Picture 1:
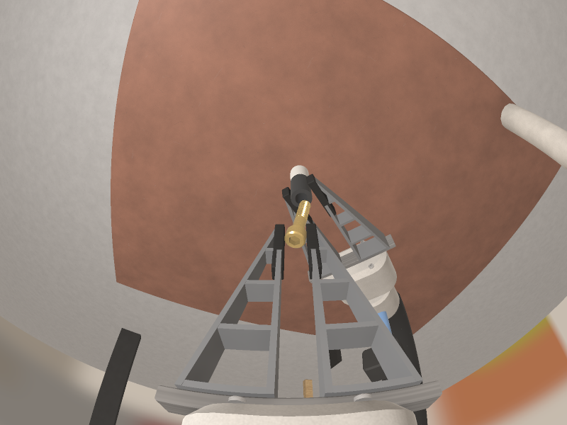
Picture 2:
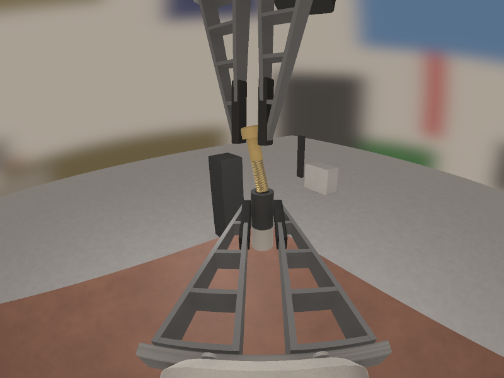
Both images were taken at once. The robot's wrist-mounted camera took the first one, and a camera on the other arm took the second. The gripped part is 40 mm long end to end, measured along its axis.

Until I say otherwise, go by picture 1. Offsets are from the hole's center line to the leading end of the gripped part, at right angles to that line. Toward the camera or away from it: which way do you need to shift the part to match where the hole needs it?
Toward
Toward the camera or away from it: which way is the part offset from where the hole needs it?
Away
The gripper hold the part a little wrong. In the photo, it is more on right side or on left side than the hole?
Right side
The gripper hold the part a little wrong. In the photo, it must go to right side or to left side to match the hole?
Left side
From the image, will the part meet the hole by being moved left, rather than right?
Yes
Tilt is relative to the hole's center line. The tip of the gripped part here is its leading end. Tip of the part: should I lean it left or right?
Left.
